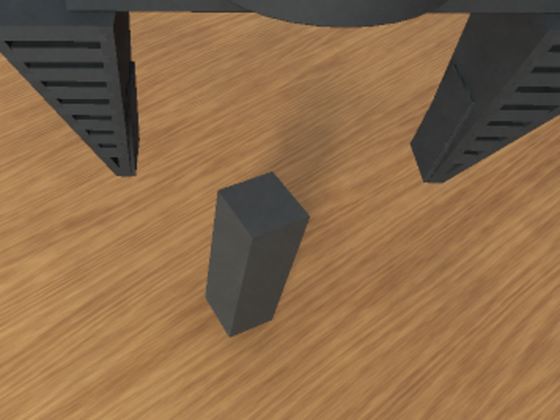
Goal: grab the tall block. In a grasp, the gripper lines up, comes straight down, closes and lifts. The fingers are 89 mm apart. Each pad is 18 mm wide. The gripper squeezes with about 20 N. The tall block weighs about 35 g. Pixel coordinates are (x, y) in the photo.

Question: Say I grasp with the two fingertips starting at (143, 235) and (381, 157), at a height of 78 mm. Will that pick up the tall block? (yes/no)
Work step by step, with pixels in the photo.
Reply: Way in: clear.
Between the pads: nothing. They close 8 mm short of it.
Answer: no
